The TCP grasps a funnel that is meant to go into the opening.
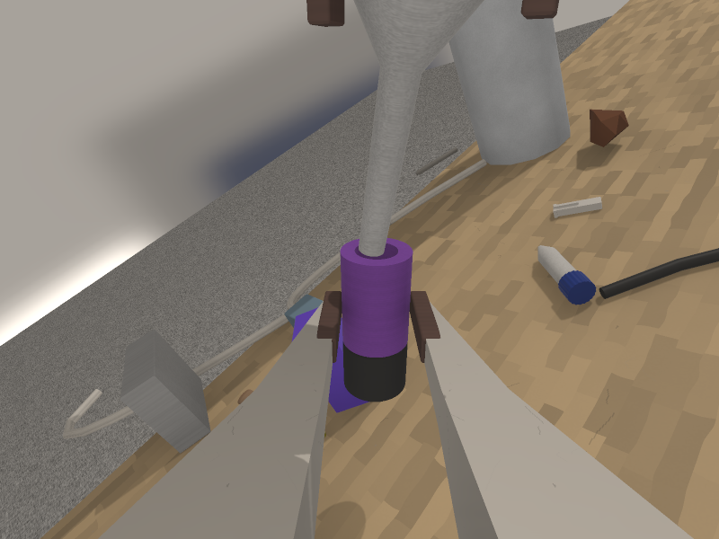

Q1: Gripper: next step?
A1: Swing the funnel's back end 8 degrees to the left and 9 degrees away from the viewer, pivoting on its tip. Shift the funnel 14 mm away from the viewer. Then push it straight in.
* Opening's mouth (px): [376, 250]
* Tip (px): [371, 249]
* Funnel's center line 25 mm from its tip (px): [386, 159]
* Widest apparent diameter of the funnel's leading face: 26 px
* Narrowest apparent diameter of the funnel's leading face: 14 px
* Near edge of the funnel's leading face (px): [370, 256]
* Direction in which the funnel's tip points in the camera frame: [-0.13, 0.80, 0.58]
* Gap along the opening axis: 6 mm
